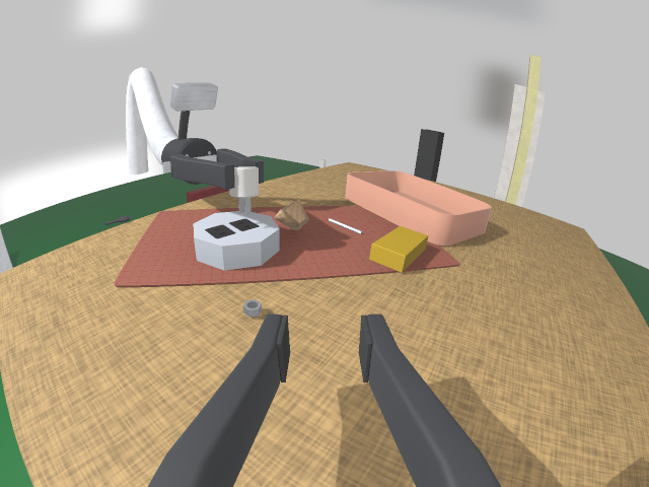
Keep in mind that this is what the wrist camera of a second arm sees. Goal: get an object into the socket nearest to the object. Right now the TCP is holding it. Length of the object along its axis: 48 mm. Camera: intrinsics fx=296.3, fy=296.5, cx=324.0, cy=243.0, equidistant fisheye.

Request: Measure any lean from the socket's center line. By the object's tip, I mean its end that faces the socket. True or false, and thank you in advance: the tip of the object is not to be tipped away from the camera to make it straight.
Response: False
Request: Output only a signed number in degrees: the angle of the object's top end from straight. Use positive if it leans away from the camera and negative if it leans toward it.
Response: 9
